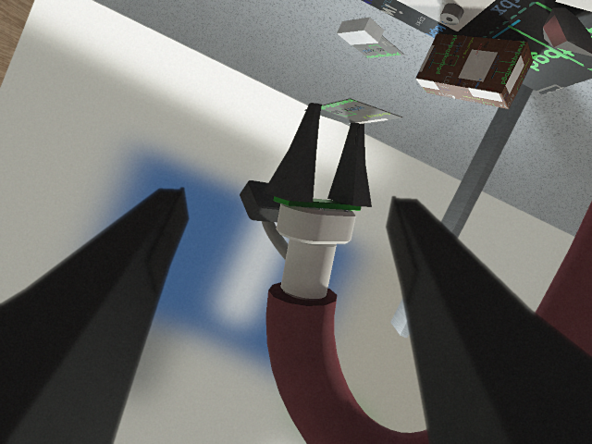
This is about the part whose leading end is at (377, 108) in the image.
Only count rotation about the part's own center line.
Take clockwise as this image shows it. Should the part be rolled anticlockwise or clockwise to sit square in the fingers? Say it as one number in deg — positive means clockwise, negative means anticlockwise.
-6

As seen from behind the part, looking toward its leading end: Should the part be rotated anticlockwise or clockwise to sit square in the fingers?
Clockwise

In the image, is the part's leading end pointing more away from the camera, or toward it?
Toward

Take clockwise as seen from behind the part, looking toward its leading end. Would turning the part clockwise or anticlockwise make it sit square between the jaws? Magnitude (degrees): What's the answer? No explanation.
Clockwise, 6 deg

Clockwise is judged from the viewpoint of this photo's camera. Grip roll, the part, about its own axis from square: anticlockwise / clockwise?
Clockwise
